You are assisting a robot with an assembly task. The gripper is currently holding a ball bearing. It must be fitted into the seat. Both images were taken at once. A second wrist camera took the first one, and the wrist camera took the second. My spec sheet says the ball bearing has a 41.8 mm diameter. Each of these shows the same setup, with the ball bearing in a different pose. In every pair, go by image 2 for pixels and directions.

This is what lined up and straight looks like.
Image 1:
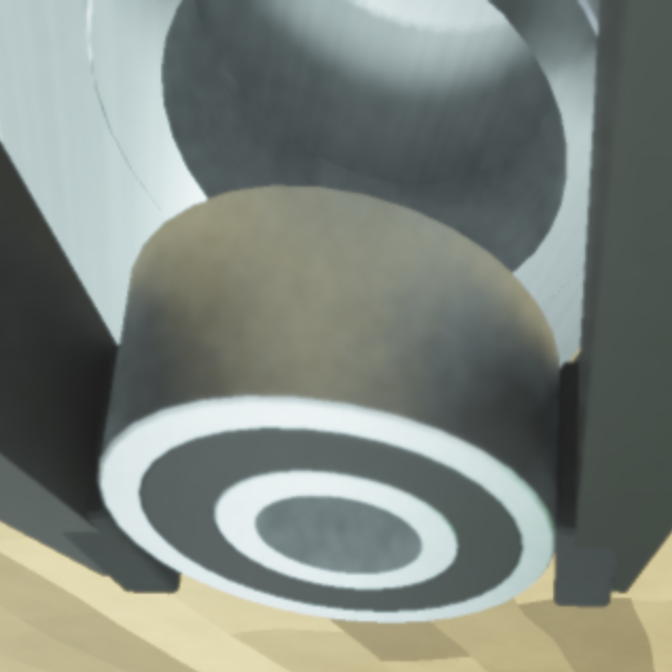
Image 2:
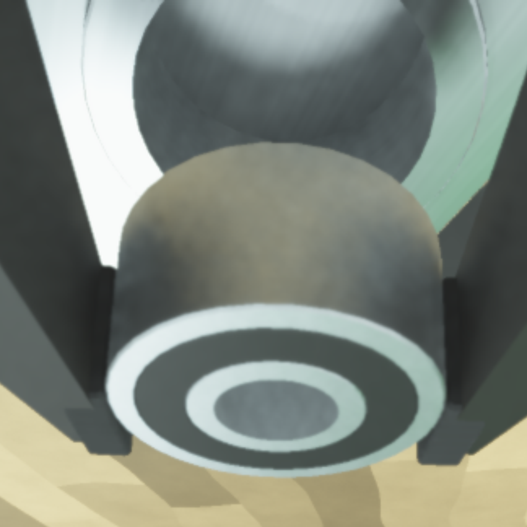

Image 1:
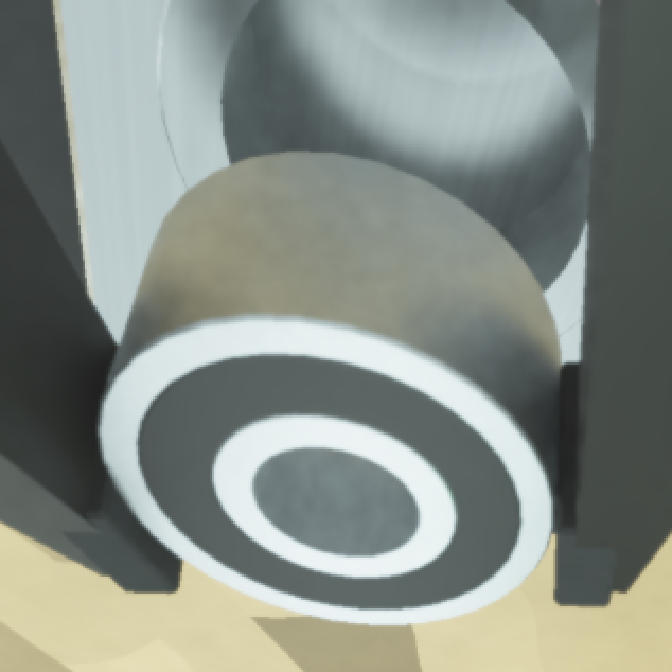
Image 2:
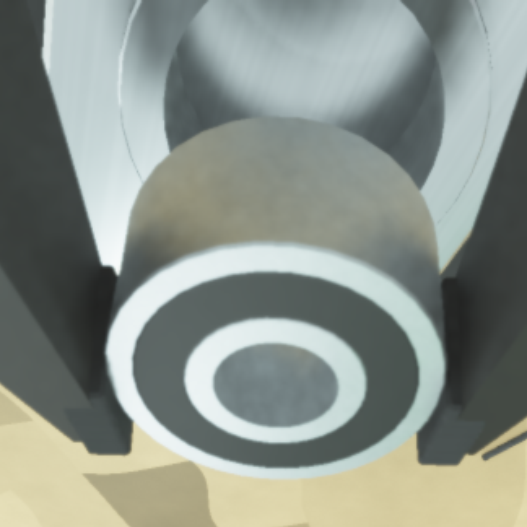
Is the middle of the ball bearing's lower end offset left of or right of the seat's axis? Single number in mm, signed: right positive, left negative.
-2.2
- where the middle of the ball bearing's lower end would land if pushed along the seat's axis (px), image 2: [288, 139]

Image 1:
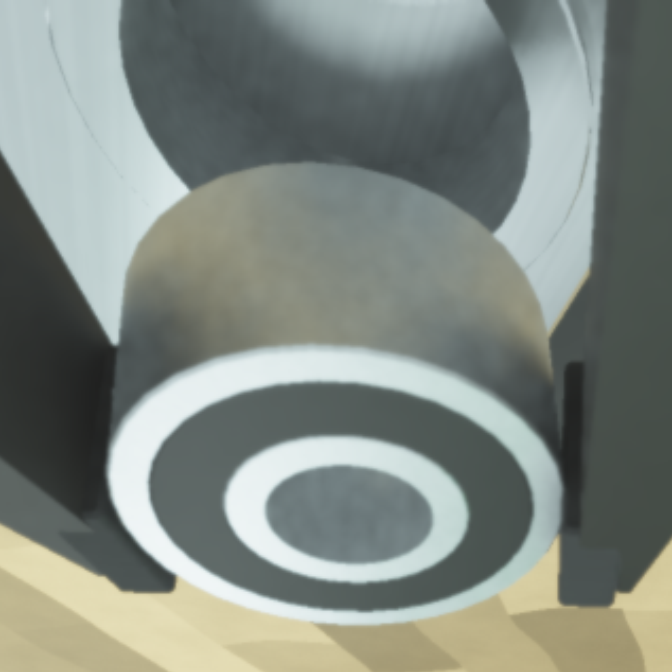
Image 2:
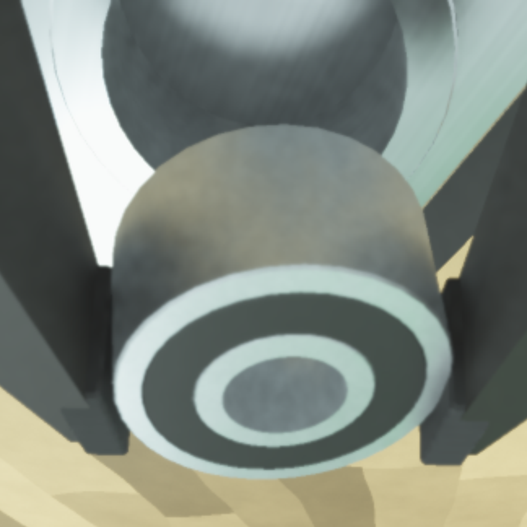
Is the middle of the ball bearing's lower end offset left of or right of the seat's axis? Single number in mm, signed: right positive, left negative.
3.0
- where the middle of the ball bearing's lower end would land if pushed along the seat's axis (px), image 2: [276, 116]

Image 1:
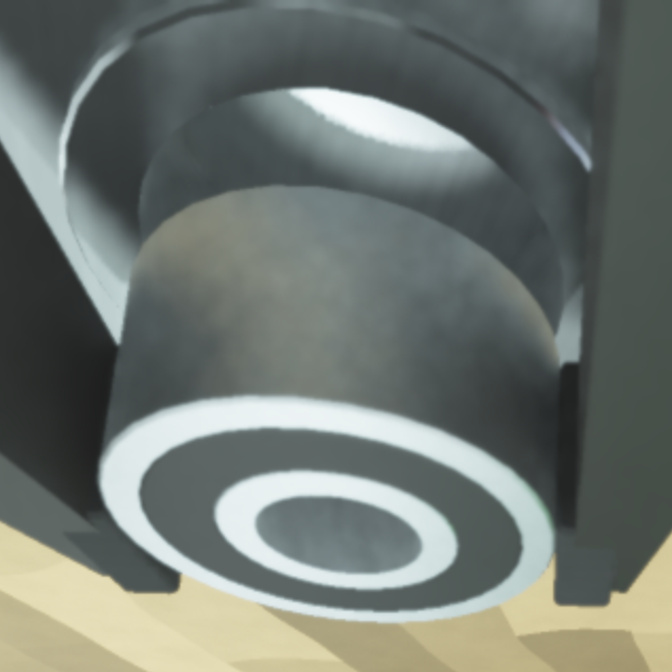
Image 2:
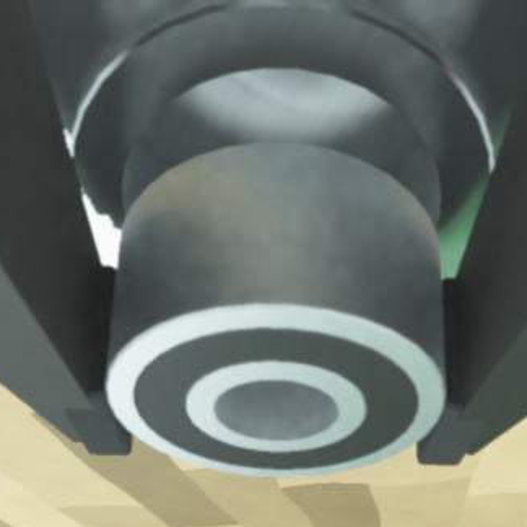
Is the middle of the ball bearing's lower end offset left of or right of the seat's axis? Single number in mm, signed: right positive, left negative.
0.0
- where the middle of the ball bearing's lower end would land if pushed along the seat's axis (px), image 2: [281, 222]

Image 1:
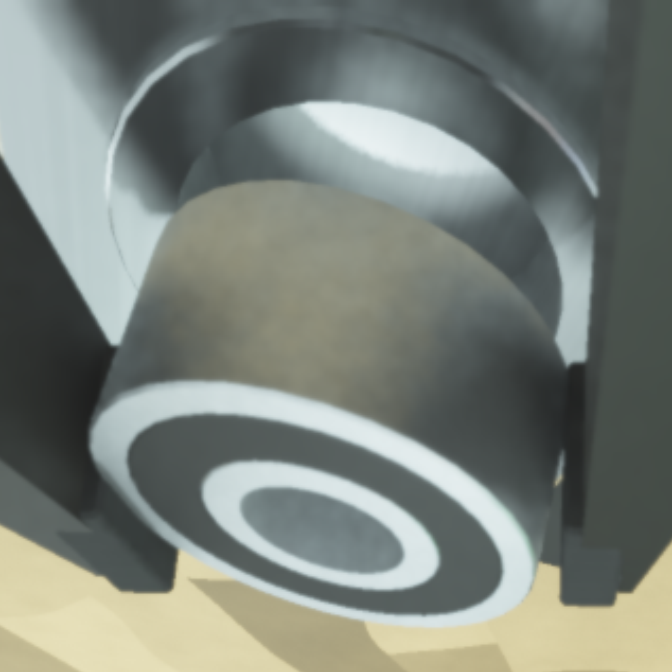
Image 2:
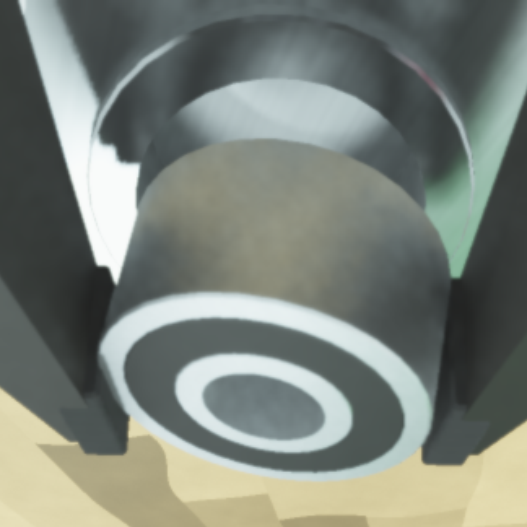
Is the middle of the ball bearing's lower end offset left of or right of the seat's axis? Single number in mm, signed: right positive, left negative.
1.6
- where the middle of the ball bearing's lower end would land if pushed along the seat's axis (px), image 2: [292, 192]

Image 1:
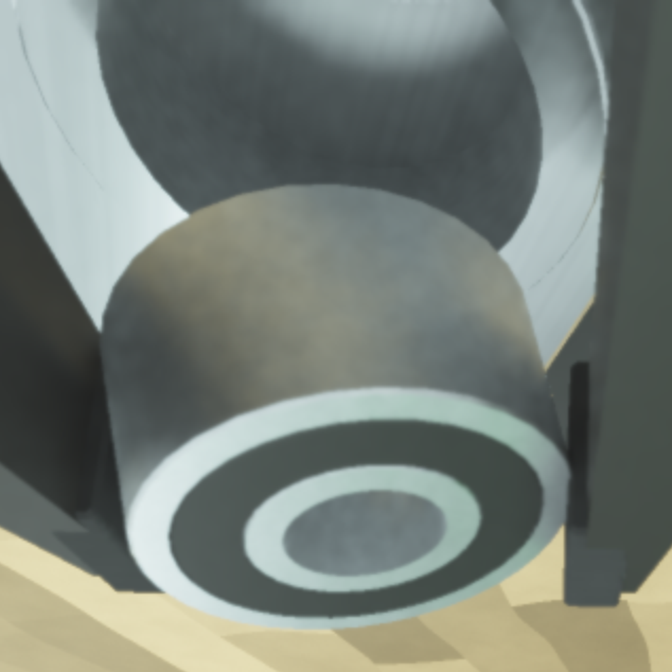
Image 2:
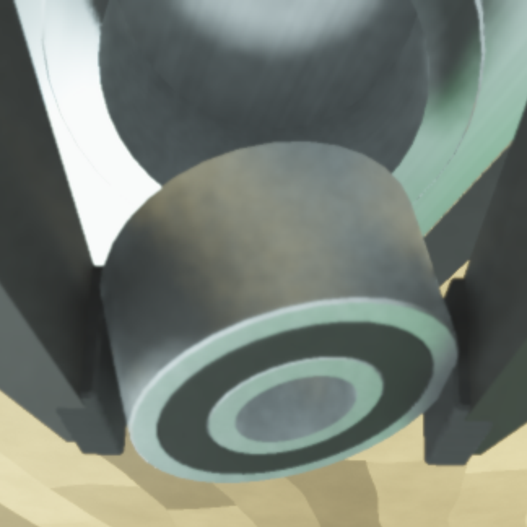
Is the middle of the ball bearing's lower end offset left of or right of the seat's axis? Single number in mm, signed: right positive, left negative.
0.4
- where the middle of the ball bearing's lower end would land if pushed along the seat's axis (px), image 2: [265, 146]
